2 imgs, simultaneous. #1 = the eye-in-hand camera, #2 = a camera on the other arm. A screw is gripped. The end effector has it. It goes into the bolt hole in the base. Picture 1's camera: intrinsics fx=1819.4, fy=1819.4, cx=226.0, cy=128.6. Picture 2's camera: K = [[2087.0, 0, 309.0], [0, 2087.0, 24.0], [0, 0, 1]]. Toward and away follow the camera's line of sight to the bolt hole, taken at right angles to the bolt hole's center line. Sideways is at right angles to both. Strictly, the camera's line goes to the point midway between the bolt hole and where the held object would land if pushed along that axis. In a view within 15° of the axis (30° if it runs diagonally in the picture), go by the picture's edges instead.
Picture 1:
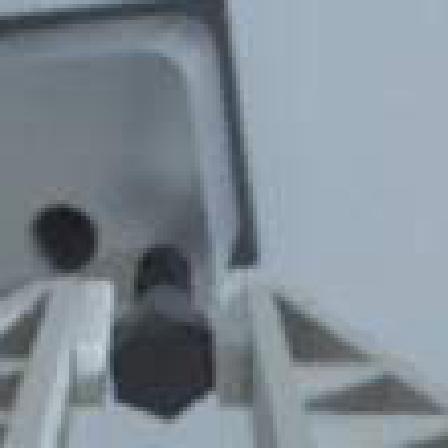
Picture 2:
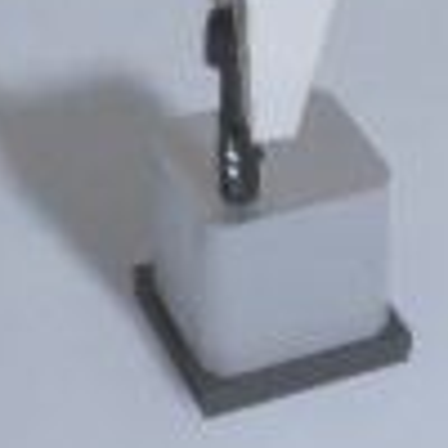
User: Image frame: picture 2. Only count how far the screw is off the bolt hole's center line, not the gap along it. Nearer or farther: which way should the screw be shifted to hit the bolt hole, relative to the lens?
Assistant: Farther

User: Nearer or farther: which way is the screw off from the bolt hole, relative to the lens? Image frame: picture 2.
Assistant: Nearer

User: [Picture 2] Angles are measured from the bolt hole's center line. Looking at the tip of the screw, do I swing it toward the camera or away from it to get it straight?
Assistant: Toward

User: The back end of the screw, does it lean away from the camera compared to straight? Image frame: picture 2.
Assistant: No
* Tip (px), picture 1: (163, 270)
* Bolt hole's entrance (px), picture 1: (62, 238)
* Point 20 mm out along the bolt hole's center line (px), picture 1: (16, 305)
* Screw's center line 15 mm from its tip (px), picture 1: (162, 323)
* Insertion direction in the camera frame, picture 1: [0.09, -0.20, 0.98]
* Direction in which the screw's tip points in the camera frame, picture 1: [-0.03, -0.21, 0.98]
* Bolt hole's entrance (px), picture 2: (238, 154)
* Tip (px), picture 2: (238, 192)
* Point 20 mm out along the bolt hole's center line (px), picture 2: (235, 15)
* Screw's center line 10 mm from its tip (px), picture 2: (239, 129)
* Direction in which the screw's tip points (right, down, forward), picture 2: [-0.03, 0.78, 0.63]
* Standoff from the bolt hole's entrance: 1.3 mm
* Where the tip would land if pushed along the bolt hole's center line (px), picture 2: (239, 201)
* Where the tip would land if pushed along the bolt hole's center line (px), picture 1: (165, 266)
